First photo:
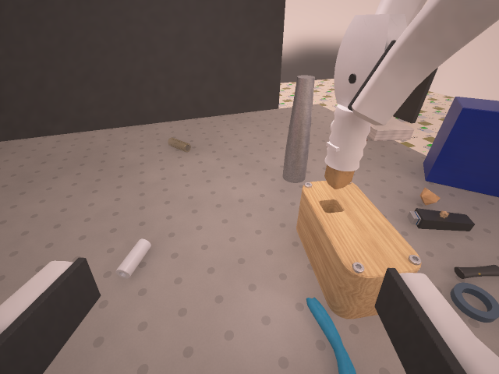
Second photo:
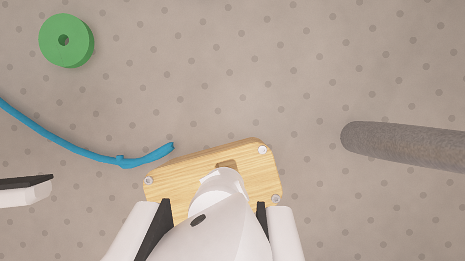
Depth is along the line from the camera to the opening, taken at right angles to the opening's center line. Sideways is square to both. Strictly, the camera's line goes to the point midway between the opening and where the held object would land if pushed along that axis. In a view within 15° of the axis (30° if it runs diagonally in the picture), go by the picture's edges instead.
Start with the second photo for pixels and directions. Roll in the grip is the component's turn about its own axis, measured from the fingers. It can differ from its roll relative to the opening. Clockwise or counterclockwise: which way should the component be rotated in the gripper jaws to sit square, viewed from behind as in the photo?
Clockwise
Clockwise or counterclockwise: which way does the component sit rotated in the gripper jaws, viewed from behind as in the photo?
Counterclockwise
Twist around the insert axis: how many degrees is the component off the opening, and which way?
14°, counterclockwise
